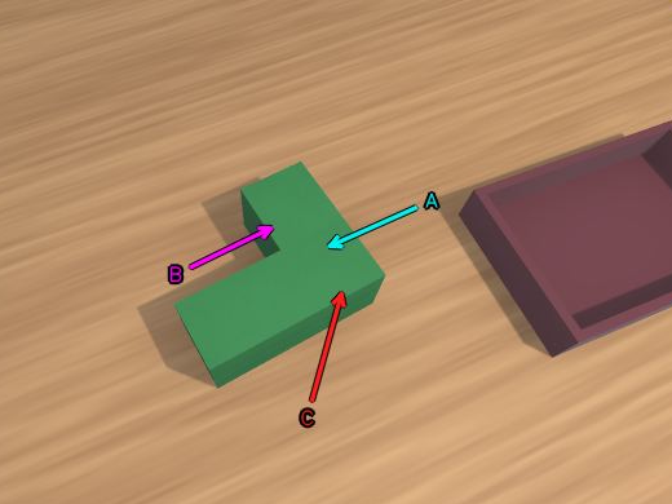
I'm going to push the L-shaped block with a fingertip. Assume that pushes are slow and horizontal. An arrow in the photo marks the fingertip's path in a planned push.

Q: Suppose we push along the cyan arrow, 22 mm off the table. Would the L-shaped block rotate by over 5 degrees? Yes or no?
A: No
